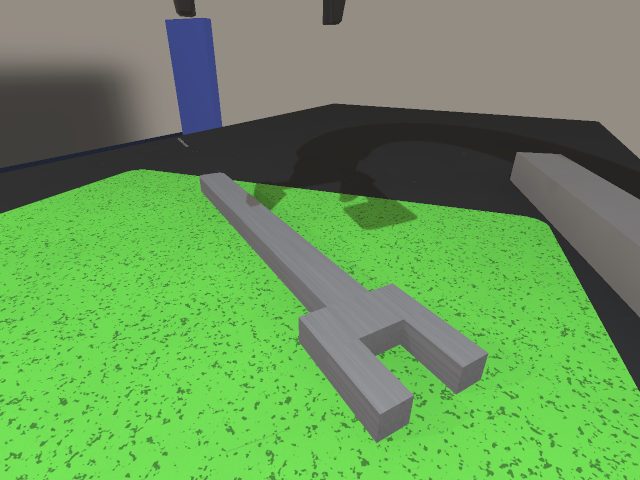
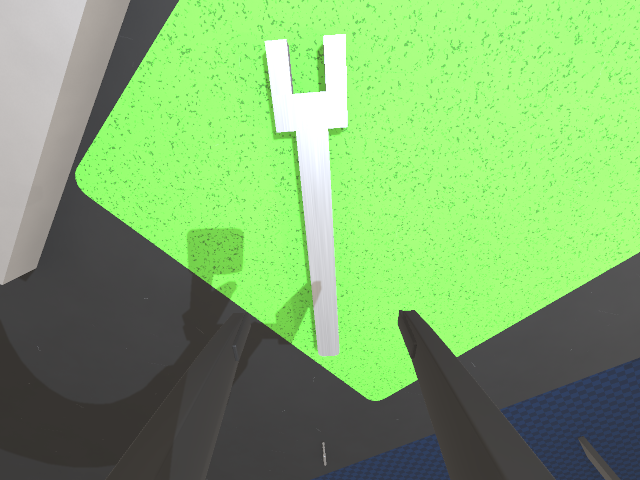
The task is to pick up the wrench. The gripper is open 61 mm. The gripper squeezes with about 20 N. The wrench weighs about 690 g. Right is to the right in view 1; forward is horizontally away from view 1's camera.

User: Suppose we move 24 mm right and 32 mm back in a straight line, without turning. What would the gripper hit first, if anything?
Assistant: Nothing
